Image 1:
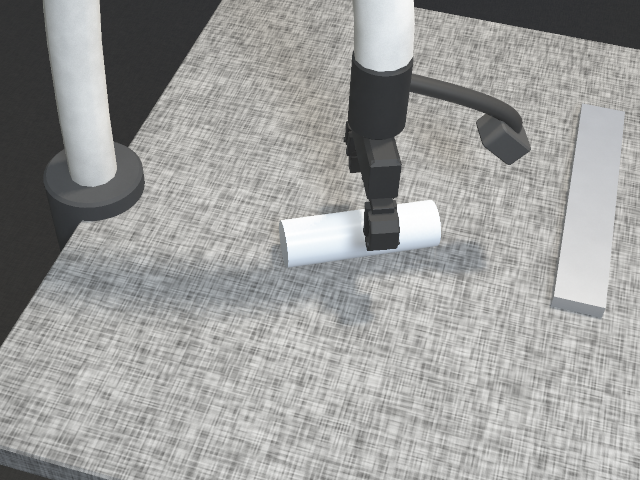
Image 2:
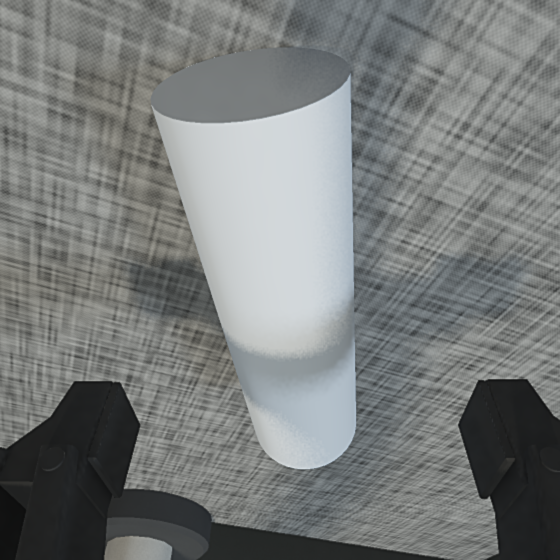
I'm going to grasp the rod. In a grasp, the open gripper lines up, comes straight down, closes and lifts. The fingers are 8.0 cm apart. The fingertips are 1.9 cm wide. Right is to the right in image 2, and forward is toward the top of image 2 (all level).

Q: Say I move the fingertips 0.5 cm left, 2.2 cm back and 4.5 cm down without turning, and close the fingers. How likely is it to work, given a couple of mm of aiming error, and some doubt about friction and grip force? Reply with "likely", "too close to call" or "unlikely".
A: likely
